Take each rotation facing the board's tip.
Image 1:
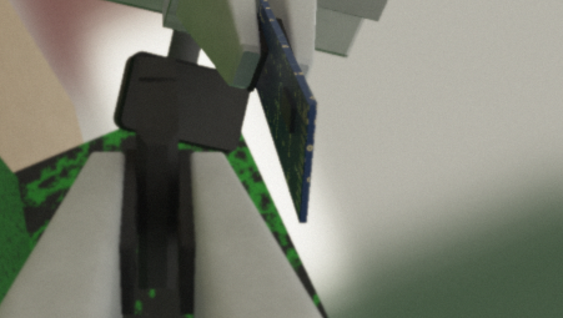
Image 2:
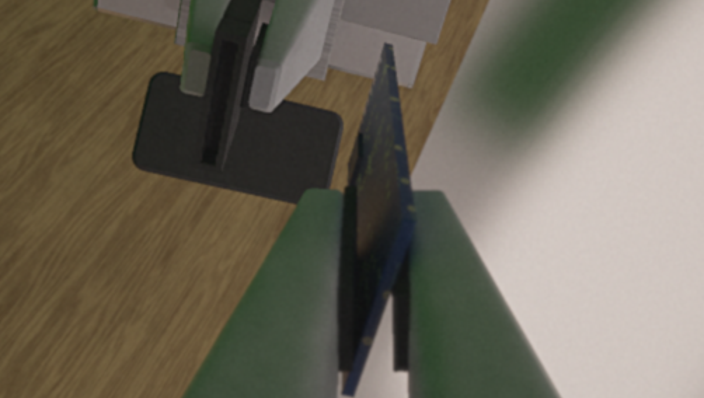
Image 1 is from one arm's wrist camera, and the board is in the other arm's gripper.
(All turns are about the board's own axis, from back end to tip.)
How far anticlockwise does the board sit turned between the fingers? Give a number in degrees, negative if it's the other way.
16
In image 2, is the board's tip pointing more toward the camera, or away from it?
Away
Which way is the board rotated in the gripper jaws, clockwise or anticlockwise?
Anticlockwise
